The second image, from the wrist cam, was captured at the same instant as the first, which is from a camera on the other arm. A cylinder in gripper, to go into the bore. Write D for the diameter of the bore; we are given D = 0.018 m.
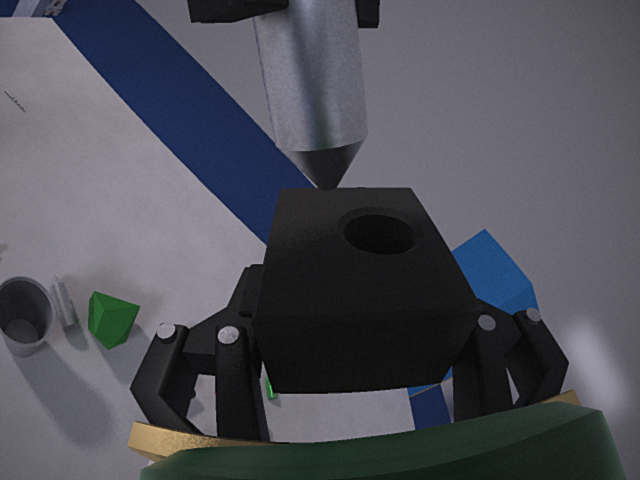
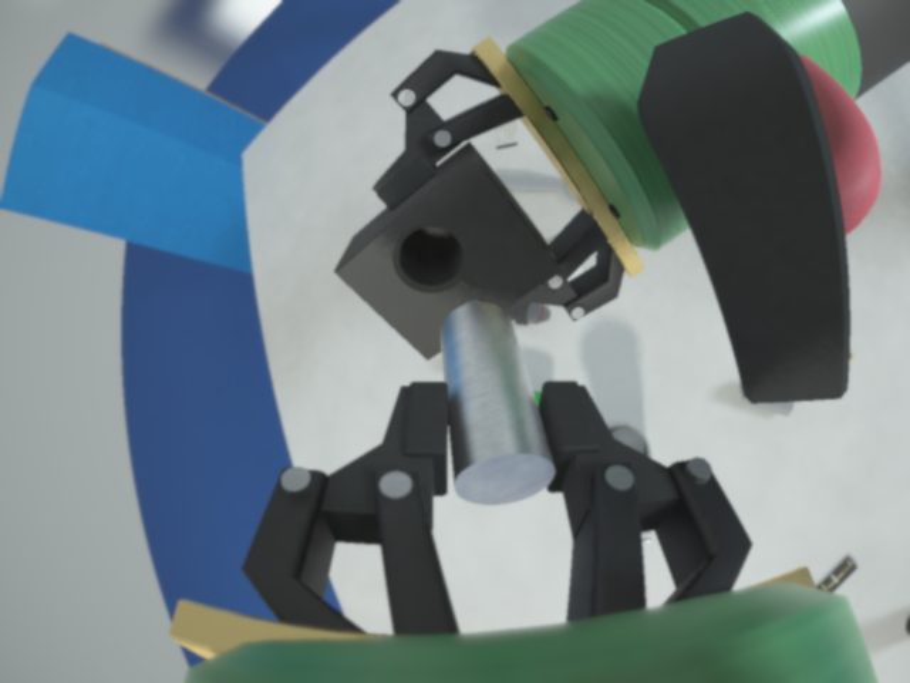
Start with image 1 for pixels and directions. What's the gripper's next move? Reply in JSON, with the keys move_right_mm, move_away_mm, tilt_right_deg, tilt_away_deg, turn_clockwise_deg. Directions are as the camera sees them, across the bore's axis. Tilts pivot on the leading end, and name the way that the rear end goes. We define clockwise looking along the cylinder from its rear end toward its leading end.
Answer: {"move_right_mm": 12.1, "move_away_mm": 5.5, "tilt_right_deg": 7, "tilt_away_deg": 1, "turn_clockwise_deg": 0}
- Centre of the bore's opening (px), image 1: (380, 227)
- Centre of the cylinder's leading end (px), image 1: (328, 186)
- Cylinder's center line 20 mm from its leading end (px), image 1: (314, 87)
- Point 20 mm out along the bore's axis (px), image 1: (389, 146)
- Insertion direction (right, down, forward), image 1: [0.01, 0.82, 0.57]
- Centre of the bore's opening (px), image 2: (430, 259)
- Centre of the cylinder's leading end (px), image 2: (471, 306)
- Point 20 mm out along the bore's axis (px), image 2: (427, 294)
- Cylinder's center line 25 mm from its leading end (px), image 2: (485, 375)
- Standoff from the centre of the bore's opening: 12.4 mm
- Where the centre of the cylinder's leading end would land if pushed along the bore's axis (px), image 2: (469, 284)
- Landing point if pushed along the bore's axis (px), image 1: (328, 236)
